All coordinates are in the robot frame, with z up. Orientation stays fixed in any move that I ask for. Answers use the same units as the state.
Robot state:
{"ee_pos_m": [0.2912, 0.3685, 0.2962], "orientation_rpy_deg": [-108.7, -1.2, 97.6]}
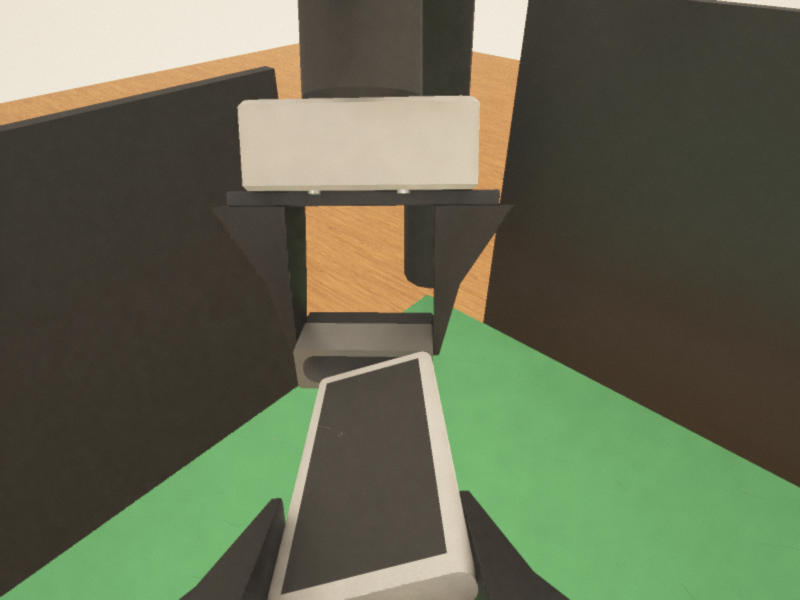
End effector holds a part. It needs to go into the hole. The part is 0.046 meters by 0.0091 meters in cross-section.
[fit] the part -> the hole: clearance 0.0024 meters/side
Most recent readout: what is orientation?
[-108.7, -1.2, 97.6]
